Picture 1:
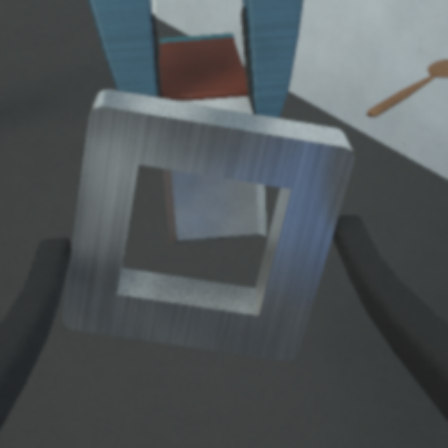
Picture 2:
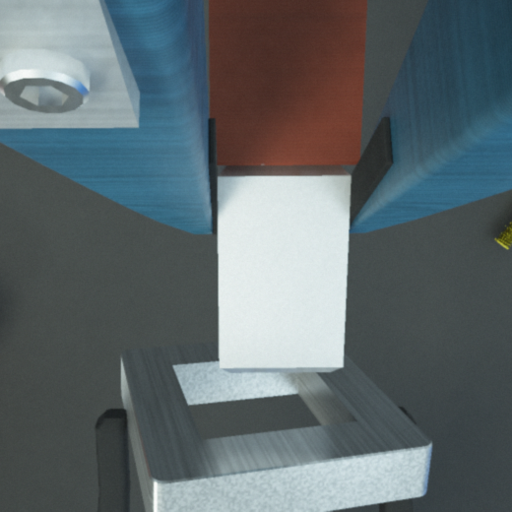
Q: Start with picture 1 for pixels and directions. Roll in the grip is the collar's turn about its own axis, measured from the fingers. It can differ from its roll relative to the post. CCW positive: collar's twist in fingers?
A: -14°
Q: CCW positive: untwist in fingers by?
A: +14°
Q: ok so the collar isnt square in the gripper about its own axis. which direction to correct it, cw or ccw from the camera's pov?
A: ccw
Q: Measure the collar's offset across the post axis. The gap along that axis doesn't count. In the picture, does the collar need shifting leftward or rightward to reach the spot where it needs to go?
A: It needs shifting rightward.
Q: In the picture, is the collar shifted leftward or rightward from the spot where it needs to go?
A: It's shifted leftward.
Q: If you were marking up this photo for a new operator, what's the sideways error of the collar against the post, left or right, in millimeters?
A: Left, 3.7 mm
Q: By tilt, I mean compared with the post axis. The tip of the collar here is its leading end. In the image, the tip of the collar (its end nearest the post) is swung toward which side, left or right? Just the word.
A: right
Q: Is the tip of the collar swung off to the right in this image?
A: Yes.
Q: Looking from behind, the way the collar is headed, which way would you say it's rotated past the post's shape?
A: Clockwise.
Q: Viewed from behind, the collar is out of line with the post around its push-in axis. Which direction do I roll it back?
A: Counterclockwise
